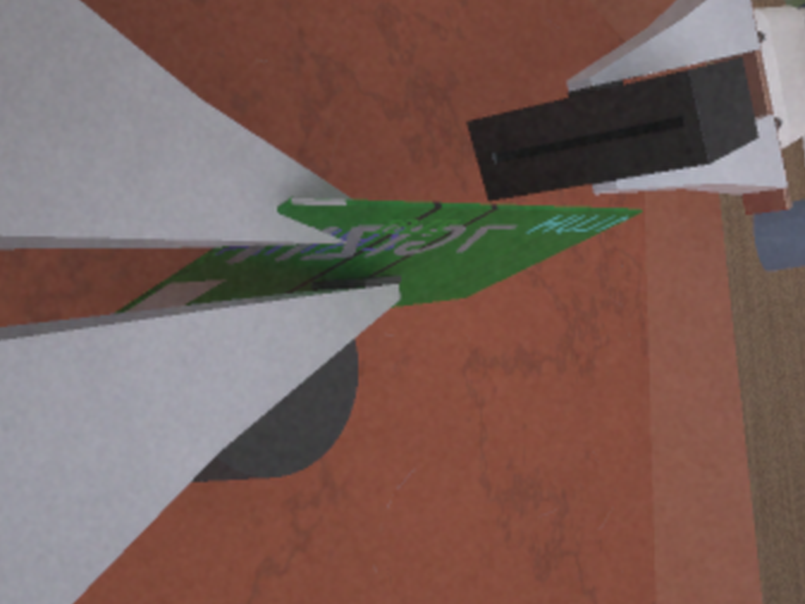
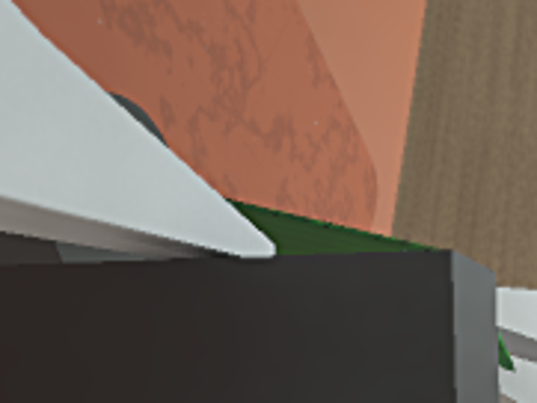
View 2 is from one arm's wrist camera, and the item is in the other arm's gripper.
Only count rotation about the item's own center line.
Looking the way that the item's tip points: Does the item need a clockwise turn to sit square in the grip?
yes
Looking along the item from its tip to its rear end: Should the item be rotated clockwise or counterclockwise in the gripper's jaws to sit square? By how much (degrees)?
19° counterclockwise
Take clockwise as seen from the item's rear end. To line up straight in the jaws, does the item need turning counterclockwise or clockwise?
clockwise
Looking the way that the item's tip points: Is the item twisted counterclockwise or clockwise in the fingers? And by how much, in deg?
19° counterclockwise
